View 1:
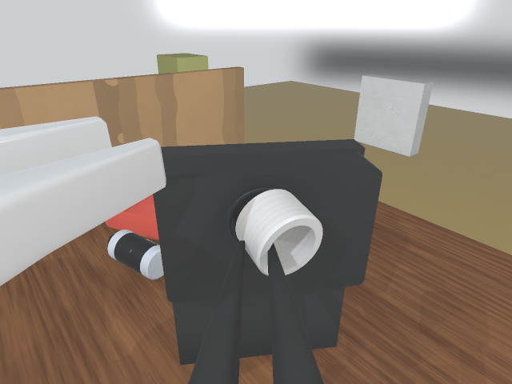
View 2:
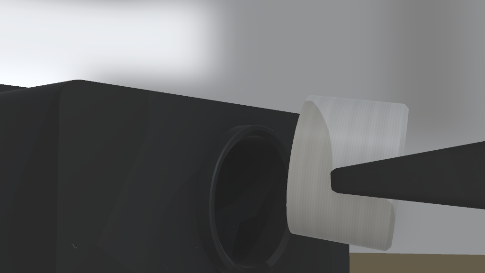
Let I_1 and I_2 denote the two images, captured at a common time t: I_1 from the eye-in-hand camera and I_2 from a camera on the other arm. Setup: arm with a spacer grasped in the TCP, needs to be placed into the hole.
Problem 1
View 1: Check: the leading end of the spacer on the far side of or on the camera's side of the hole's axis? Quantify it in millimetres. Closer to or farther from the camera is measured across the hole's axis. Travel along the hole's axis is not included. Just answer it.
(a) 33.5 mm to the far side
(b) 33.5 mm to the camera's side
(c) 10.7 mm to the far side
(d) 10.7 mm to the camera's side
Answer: d
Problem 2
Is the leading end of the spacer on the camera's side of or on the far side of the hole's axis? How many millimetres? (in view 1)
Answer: 10.7 mm to the camera's side
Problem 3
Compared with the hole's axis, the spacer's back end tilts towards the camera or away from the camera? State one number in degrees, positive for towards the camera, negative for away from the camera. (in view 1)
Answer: -13
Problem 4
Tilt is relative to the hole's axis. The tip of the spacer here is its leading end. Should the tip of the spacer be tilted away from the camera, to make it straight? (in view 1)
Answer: Yes
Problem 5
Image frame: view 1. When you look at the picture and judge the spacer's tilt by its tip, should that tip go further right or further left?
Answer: The tip should go further right.
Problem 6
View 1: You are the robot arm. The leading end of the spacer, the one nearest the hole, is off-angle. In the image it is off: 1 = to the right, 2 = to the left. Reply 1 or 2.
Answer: 2
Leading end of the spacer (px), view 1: (267, 219)
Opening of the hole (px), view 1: (264, 222)
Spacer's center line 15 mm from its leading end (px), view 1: (281, 236)
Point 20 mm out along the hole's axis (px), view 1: (270, 241)
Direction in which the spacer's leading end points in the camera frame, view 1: [-0.45, -0.51, 0.73]
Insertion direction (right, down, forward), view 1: [-0.14, -0.43, 0.89]
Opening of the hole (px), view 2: (260, 201)
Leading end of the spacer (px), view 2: (303, 164)
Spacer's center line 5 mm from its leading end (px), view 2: (321, 166)
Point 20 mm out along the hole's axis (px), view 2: (321, 204)
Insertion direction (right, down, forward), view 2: [-0.80, 0.03, 0.60]
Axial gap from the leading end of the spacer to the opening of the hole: 15.2 mm
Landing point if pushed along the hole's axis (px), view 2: (258, 163)
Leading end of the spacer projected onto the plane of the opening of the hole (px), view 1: (263, 206)
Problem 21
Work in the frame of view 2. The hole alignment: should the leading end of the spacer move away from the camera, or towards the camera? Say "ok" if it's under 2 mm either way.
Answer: ok
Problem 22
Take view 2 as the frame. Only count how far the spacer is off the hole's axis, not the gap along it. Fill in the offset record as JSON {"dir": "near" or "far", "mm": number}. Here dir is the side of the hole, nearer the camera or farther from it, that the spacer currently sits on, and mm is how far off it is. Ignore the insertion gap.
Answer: {"dir": "near", "mm": 1.5}
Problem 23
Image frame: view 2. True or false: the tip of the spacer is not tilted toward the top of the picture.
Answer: False
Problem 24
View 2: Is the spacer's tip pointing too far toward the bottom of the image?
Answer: No
